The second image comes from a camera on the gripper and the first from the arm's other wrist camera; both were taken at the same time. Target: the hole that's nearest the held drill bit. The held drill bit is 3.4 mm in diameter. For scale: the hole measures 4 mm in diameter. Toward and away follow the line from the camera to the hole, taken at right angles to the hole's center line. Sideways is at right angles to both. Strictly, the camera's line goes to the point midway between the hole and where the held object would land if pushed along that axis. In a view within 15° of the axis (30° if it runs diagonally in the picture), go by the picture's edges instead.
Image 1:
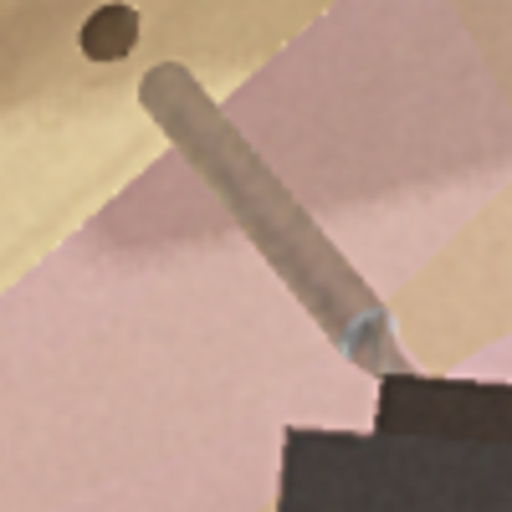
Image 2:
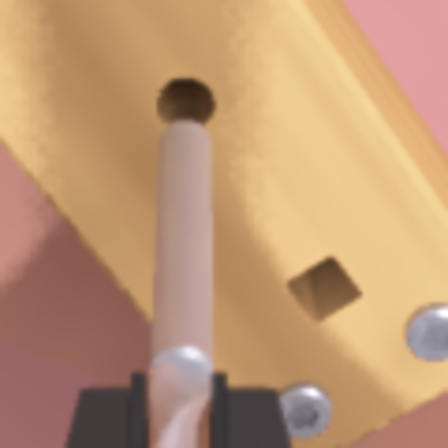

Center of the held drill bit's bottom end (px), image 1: x=162, y=84
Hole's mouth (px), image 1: x=110, y=33
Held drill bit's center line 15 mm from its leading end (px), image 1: x=272, y=218
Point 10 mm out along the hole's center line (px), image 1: x=187, y=115
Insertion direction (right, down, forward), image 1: [-0.52, -0.52, 0.67]
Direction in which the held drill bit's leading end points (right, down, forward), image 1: [-0.47, -0.53, 0.70]
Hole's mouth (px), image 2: x=185, y=105
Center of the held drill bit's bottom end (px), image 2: x=185, y=141
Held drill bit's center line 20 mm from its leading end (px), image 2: x=182, y=306
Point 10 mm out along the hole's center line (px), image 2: x=184, y=167
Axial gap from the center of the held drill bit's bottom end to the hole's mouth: 6.4 mm
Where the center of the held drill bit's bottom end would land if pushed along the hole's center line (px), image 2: x=185, y=103
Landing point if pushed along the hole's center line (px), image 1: x=113, y=33

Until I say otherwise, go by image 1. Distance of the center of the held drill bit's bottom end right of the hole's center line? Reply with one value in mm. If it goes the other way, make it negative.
0.1

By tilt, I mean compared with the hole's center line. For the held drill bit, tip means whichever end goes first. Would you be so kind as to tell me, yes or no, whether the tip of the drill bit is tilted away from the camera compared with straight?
Yes

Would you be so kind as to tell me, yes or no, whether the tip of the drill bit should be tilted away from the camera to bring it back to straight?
No

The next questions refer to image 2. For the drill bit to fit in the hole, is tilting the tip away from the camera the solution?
Yes

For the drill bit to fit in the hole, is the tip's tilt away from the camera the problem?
No
